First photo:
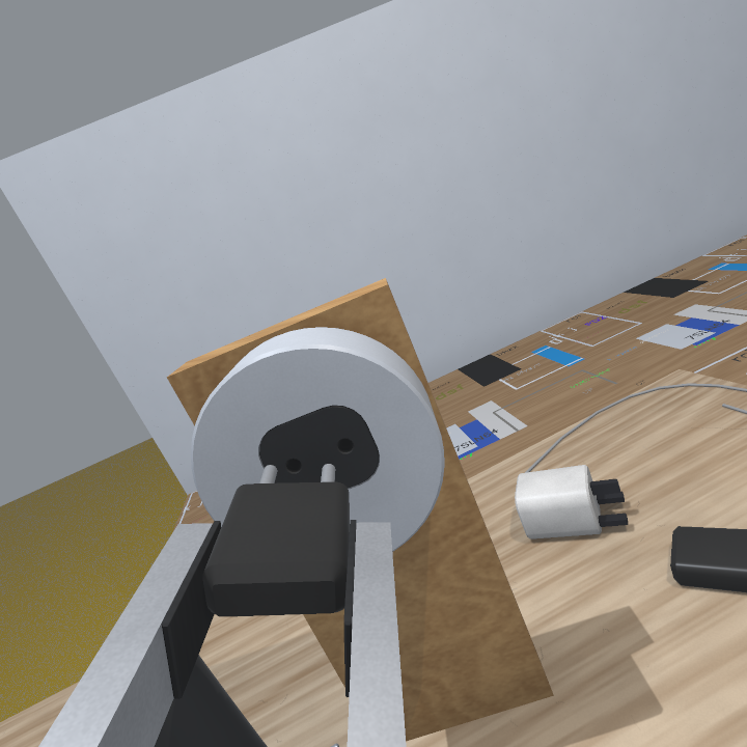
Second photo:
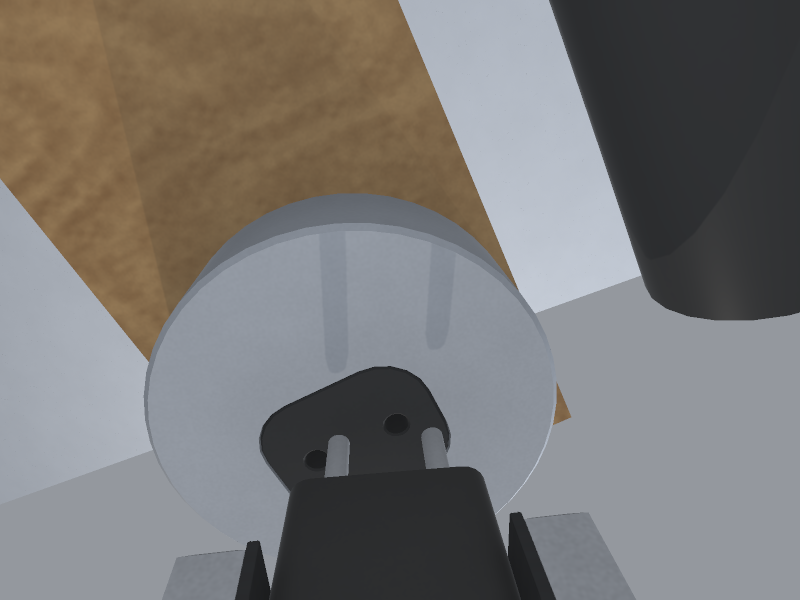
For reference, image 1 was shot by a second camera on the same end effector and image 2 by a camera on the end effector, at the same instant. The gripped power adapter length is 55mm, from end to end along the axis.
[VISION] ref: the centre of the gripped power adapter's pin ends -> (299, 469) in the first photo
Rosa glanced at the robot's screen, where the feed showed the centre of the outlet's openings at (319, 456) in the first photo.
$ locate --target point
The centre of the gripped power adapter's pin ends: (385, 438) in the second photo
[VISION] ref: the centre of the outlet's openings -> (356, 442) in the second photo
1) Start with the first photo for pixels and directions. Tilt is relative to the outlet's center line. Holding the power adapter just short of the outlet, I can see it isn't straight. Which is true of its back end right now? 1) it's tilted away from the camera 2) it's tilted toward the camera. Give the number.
1
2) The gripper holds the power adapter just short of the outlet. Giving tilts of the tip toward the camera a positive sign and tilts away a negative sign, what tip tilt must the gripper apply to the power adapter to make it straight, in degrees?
-2°
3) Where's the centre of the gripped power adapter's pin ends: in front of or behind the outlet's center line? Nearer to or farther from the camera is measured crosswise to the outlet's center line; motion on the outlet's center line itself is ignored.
Behind
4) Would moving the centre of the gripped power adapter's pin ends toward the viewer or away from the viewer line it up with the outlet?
Toward
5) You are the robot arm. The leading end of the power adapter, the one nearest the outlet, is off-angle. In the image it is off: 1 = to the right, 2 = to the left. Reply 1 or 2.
2
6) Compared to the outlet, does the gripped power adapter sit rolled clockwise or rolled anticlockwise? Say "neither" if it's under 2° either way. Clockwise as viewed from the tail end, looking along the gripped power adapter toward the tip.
Clockwise
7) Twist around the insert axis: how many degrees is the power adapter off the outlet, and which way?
23°, clockwise
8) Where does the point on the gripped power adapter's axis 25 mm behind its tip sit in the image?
(290, 516)
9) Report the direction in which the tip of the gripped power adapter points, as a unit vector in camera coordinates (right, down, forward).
[-0.04, -0.34, 0.94]
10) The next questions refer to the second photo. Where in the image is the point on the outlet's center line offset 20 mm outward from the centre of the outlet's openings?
(358, 515)
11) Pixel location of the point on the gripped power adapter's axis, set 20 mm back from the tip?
(389, 509)
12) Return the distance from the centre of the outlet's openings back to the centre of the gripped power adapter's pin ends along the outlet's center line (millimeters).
3
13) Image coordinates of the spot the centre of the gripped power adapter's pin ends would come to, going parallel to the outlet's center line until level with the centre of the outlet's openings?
(384, 428)
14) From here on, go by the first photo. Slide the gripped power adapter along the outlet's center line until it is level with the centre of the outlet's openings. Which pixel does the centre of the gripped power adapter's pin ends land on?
(301, 464)
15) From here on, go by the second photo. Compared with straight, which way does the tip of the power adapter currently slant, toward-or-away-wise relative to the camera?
Away from the camera
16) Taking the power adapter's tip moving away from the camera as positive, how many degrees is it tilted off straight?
3°
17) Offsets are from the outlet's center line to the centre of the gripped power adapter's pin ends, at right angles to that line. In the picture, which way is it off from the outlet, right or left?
right
